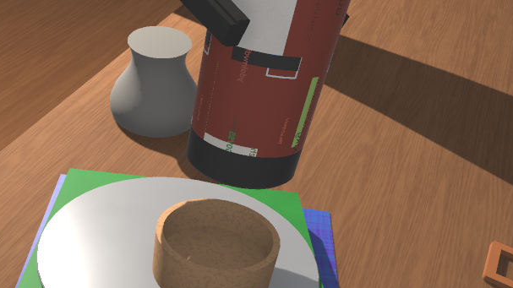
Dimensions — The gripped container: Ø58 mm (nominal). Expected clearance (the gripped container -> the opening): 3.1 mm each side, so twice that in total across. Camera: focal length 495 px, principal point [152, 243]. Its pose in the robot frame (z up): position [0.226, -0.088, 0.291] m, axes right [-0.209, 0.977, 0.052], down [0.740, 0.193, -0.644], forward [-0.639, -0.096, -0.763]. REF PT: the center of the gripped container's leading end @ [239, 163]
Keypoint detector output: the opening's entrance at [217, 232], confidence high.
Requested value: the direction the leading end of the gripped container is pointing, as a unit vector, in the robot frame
[0.23, -0.01, -0.97]
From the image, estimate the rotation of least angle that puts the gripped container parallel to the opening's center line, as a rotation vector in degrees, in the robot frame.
[2, 2, 0]
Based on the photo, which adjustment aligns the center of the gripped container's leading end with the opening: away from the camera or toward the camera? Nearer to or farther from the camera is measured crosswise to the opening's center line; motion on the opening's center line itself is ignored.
toward
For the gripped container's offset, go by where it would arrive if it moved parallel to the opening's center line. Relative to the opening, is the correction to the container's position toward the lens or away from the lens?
Toward the lens
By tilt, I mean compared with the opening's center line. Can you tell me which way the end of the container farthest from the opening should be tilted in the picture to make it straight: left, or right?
Left
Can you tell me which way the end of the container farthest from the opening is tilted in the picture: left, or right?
Right
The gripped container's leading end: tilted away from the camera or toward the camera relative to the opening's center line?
toward
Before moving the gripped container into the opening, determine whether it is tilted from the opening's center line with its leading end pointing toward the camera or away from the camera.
toward
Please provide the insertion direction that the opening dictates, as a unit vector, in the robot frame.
[0.20, 0.02, -0.98]
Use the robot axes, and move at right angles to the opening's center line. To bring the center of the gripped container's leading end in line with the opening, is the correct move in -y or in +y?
-y
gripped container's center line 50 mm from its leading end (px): [262, 68]
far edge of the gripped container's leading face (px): [243, 142]
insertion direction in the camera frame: [-0.07, 0.78, 0.62]
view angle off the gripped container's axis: 64.2°
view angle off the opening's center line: 53.9°
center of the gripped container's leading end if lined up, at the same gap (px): [230, 166]
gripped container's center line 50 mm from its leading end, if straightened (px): [258, 69]
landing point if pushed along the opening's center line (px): [225, 229]
